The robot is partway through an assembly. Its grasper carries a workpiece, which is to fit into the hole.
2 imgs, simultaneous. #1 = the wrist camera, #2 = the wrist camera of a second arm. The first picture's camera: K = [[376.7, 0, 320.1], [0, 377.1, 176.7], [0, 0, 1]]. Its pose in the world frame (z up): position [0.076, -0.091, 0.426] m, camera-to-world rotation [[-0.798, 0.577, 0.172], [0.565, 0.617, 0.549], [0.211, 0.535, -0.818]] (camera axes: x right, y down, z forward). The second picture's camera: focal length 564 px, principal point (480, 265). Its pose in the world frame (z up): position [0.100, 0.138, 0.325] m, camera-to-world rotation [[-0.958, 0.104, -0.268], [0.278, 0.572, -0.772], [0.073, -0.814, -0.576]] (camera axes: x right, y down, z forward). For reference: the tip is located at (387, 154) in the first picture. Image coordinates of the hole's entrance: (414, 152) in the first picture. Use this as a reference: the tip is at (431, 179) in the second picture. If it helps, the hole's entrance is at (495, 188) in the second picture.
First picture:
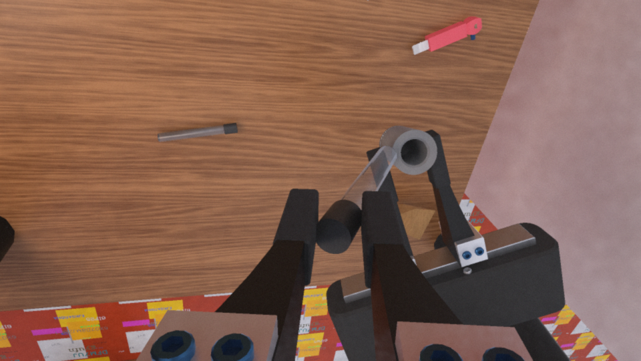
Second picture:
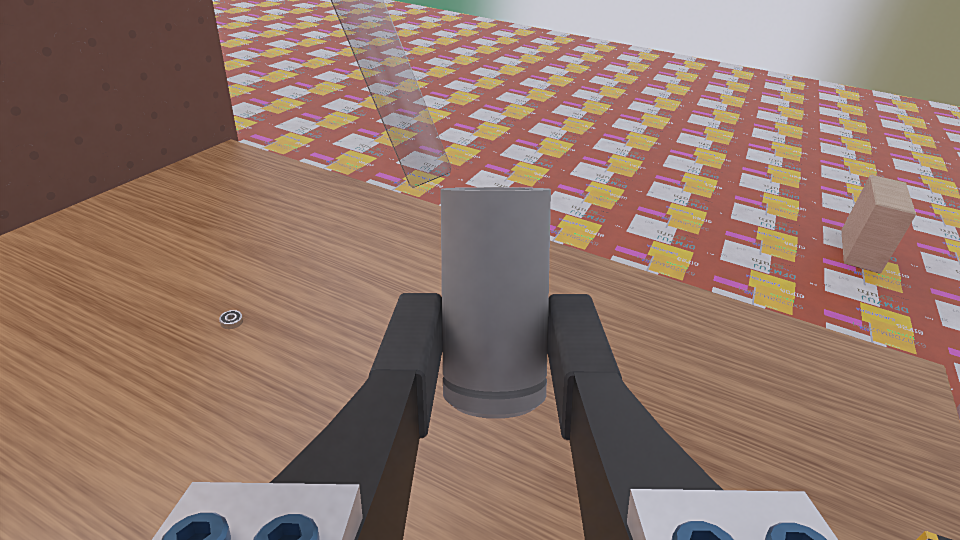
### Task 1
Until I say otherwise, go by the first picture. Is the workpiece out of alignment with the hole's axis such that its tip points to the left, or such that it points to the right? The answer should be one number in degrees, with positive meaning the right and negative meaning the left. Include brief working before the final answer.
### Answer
Tip at (387, 154)
50 mm back along its center line: (363, 190)
If it were straight, that would be at (408, 171)
The difference has a component of 43.0 px to the left
At about 2.55 px/mm, that's 43.0 / 2.55 = 16.9 mm
Its tail end leans asin(16.9 / 50) = 20° that way, so its tip points to the right
Answer: 20
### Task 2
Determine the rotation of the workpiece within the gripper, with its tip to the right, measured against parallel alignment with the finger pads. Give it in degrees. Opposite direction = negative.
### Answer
17
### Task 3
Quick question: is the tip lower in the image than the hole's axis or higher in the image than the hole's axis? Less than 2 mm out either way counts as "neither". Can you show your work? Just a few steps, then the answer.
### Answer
Tip at (387, 154), hole at (414, 152)
Gap along the axis ≈ 1.8 mm
Pushed straight in, it lands at (386, 154)
Its miss has a component of 2.0 px toward the bottom of the picture
Scale that way ≈ 1.92 px/mm
Offset = 2.0 / 1.92 = 1.0 mm
Answer: neither
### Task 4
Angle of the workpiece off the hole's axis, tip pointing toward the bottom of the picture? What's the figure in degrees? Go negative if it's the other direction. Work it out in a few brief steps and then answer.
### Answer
Tip at (387, 154)
50 mm back along its center line: (363, 190)
If it were straight, that would be at (408, 171)
The difference has a component of 20.9 px toward the bottom of the picture
At about 2.51 px/mm, that's 20.9 / 2.51 = 8.3 mm
Its tail end leans asin(8.3 / 50) = 10° that way, so its tip points toward the top of the picture
Answer: -10
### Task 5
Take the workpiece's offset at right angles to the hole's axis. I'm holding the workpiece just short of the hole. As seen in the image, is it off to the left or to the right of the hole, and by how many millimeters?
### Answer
To the left, 14.4 mm
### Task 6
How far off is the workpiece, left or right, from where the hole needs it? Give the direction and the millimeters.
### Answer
14.4 mm left
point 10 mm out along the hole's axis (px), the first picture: (419, 154)
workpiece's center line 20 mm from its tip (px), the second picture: (395, 92)
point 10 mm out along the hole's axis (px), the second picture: (495, 141)
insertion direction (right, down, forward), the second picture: [0.00, 0.99, 0.17]
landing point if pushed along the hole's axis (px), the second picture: (432, 188)
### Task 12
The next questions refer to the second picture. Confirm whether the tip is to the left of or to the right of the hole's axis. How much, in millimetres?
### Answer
13.8 mm left
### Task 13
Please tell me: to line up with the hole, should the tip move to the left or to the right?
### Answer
right
